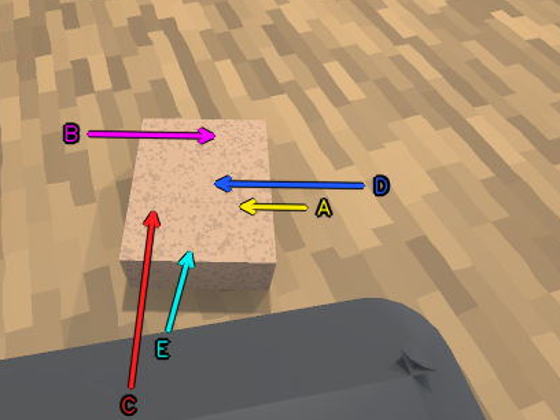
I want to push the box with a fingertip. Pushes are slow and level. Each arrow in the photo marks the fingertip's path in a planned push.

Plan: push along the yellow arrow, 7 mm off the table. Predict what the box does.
It slides along with almost no turn.
